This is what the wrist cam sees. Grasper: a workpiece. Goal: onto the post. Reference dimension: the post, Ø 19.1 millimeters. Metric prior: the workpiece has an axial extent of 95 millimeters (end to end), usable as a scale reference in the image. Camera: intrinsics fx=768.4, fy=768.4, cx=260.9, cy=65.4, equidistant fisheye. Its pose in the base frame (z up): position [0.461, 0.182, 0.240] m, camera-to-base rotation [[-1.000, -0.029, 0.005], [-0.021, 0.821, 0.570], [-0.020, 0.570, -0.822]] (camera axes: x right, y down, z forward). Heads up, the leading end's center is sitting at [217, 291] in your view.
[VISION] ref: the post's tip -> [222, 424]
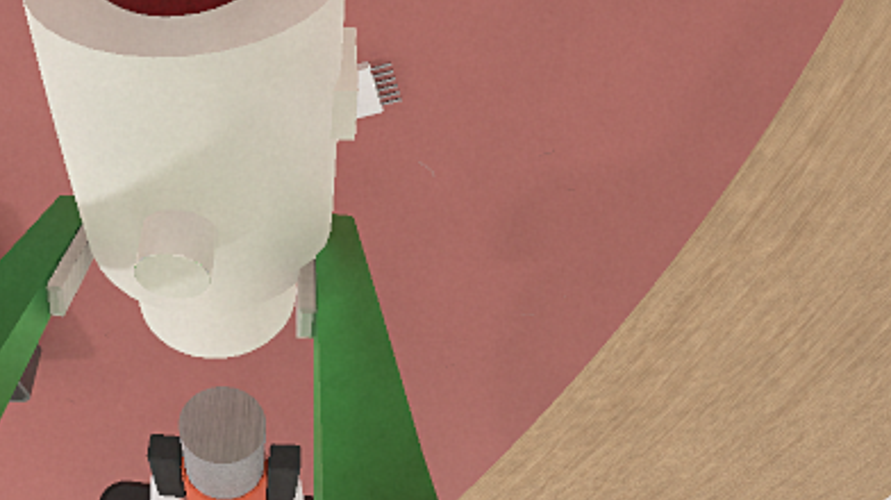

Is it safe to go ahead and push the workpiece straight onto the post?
No. Tilt the workpiece's tail end 2° right, pivoting on its leading end. Move the workpiece 4.3 mm to the near side. Then guide it straight on.
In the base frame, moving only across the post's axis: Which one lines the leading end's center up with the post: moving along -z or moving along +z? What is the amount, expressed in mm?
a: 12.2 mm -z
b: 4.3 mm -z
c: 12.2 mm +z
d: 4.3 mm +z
d
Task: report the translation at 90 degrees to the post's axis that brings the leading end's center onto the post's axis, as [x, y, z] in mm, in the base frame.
[-0.1, 0.3, 4.3]
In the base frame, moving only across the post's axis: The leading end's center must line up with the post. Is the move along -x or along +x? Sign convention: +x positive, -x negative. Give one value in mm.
-0.1
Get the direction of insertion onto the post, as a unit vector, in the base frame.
[0.00, 1.00, -0.08]
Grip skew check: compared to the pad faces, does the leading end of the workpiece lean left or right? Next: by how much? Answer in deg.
2° right
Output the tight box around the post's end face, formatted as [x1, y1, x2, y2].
[178, 386, 266, 463]
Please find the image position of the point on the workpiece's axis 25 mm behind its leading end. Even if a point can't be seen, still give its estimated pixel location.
[206, 196]
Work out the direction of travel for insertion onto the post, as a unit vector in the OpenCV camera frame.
[-0.02, 0.77, 0.63]
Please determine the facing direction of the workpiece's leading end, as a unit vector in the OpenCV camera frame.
[0.02, 0.78, 0.63]
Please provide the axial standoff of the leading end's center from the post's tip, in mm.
46.8
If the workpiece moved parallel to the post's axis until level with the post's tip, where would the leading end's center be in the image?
[222, 406]
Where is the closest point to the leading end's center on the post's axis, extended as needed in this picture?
[216, 312]
